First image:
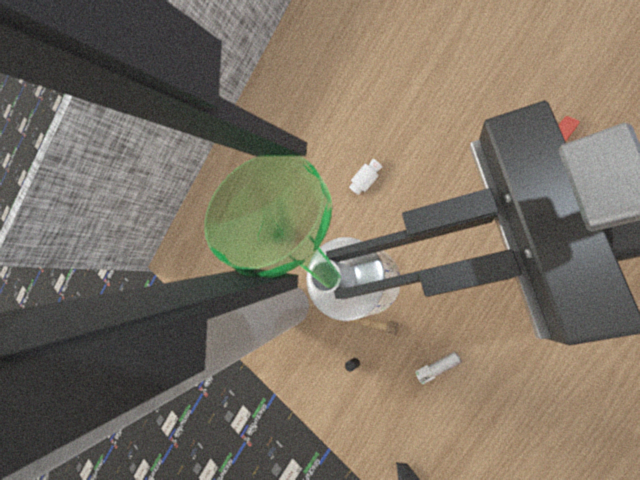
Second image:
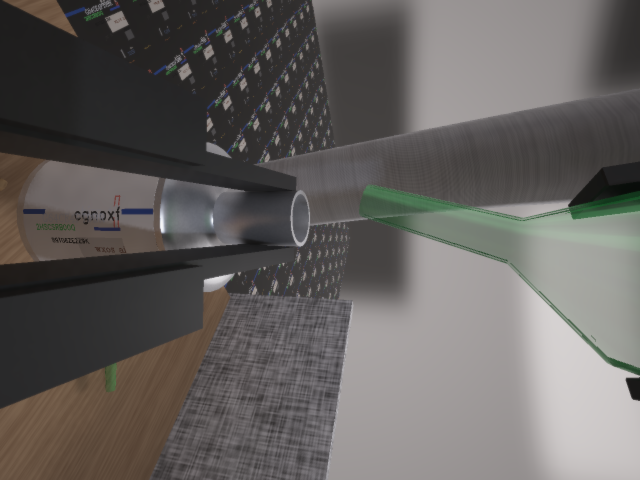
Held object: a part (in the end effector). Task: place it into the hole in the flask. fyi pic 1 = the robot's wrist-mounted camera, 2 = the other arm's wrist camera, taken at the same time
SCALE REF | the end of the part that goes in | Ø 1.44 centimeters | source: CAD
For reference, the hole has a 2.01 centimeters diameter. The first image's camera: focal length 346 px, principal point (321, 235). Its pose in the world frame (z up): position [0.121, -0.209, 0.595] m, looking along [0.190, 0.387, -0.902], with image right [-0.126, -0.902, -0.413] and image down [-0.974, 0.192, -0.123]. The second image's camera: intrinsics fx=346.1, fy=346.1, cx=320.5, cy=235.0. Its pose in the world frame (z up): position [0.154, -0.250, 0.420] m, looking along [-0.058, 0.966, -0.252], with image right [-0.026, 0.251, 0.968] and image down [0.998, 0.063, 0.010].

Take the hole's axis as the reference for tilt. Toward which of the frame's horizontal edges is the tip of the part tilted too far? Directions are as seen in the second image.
Toward the top edge
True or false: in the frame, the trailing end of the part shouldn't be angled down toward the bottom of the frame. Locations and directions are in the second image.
True
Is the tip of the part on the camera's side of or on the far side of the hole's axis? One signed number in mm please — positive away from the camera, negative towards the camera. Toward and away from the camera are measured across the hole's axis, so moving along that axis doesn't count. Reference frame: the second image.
-14.9
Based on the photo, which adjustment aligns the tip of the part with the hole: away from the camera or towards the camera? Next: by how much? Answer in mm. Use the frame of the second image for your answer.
away, 14.9 mm
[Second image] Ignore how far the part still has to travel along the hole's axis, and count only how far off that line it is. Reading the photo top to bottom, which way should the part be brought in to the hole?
Toward the bottom
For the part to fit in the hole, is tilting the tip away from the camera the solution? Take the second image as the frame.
No
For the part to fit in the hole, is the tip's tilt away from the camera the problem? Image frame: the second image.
Yes
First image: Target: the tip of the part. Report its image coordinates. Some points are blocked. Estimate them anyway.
(331, 278)
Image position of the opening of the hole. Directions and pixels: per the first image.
(324, 276)
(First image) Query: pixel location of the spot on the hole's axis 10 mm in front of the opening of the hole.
(319, 276)
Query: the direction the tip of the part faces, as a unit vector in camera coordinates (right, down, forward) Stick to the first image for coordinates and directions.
[0.33, 0.42, 0.85]
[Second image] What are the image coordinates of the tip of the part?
(365, 200)
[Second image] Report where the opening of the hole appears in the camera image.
(301, 218)
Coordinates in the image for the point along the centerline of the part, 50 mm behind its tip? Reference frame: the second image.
(523, 243)
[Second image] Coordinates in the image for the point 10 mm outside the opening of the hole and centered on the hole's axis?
(324, 218)
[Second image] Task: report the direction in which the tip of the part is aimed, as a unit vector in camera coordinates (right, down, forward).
[-0.89, -0.29, 0.36]
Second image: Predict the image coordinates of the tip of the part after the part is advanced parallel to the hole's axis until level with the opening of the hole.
(287, 201)
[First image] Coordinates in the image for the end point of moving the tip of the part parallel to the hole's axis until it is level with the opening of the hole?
(347, 279)
